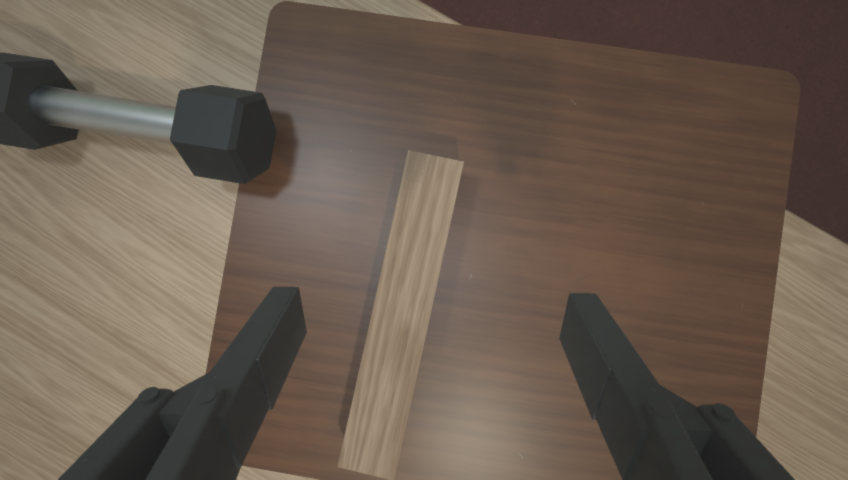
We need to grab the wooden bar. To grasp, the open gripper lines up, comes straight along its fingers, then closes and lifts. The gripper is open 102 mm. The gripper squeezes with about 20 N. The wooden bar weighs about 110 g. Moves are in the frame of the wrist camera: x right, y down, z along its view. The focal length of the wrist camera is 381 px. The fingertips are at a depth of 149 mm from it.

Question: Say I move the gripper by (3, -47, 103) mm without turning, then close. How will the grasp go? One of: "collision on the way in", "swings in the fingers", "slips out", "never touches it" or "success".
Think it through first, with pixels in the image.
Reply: Open fingertips: (356, 211) and (510, 214)
Their height above the table: 11 mm
Way in: clear.
The fingers overlap it by 26 mm from their tips.
Width at the pads: 42 mm
Once gripped, the pads press on it head-on.
Weight: about 110 g
Center of mass: (403, 309)
The pads can hold that.
Answer: success
